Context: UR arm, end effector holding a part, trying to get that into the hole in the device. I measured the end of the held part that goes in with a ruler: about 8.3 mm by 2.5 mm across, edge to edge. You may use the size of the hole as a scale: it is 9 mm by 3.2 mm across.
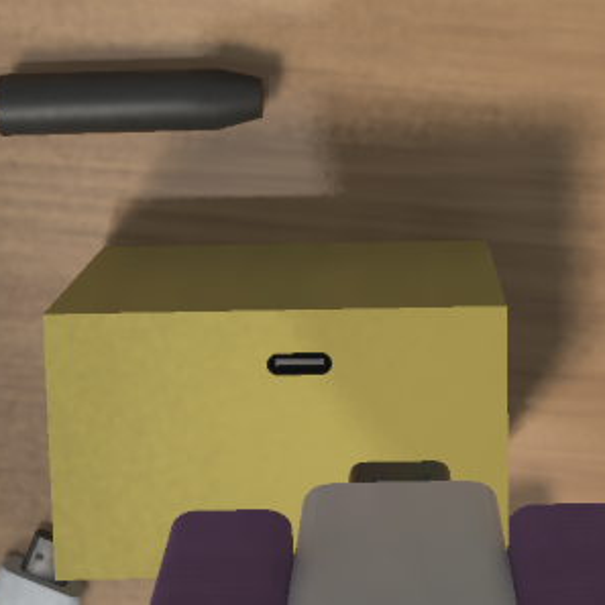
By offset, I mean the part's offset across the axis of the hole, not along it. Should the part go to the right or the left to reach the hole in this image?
The left
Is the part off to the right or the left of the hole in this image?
The right
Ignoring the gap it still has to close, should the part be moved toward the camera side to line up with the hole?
No
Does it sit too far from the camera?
No.
